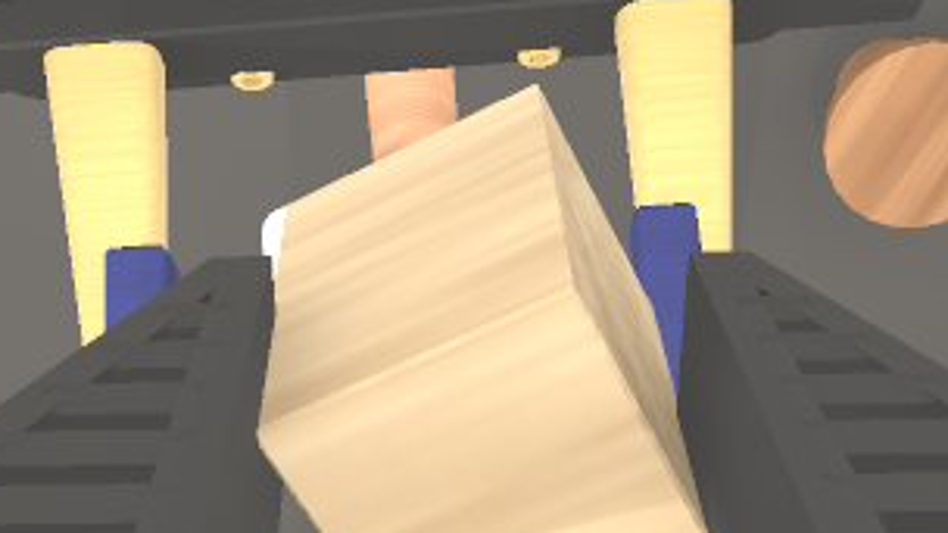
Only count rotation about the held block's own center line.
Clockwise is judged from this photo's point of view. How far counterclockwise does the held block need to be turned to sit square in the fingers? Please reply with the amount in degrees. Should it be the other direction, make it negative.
-27
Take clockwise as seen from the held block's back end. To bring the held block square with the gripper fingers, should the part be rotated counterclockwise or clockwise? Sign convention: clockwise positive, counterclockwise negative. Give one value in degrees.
27
